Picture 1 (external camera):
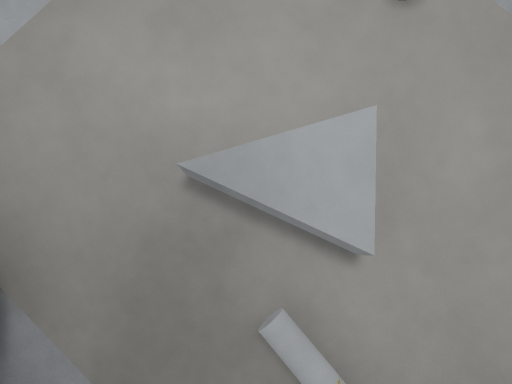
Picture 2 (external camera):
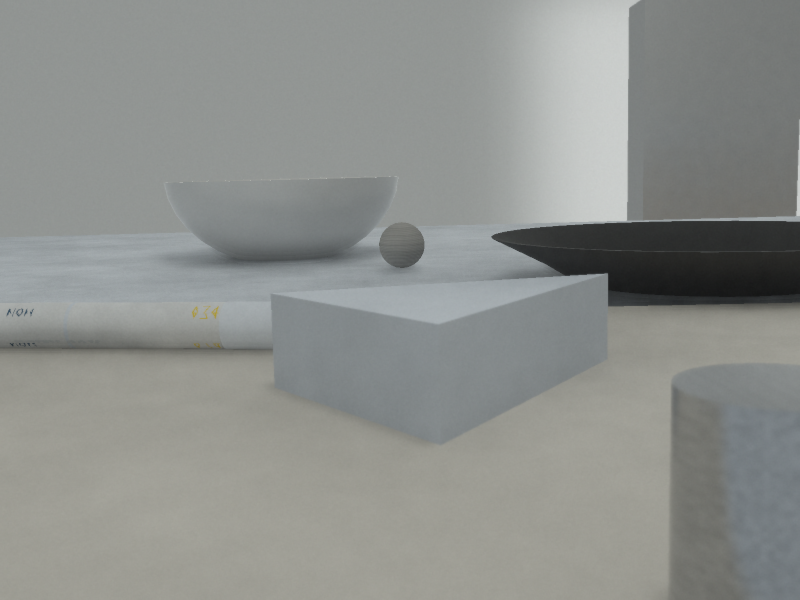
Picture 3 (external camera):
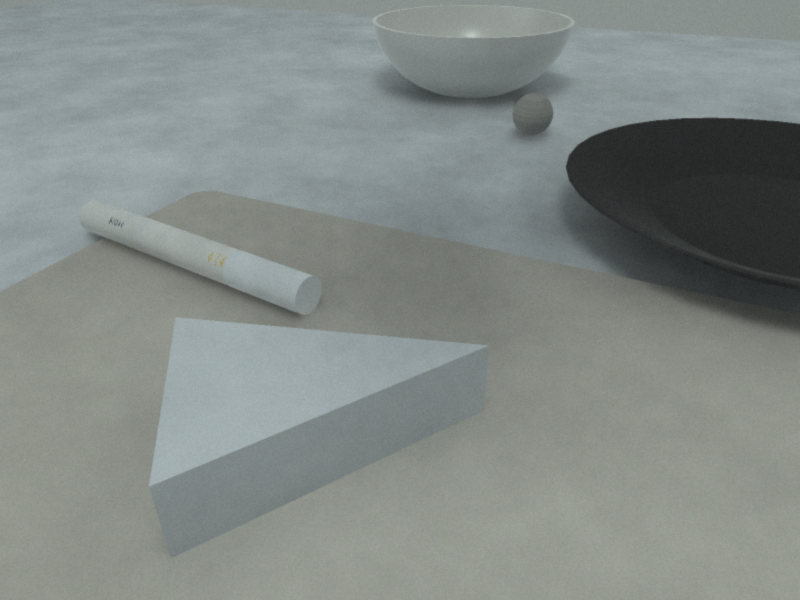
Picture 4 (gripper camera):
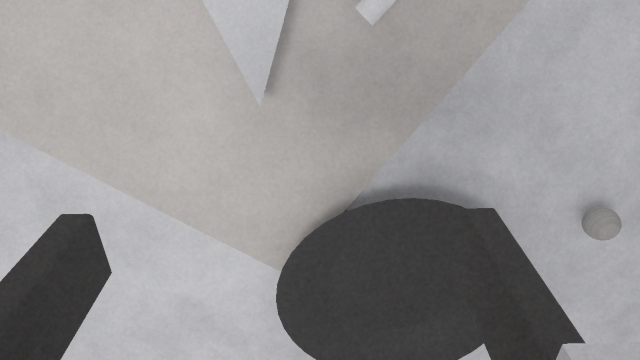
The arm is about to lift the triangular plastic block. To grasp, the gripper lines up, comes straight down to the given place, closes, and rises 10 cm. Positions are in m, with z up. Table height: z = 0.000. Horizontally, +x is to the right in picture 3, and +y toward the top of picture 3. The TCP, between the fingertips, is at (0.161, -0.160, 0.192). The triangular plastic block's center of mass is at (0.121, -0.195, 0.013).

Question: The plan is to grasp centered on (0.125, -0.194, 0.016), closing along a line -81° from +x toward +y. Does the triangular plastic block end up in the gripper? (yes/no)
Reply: yes
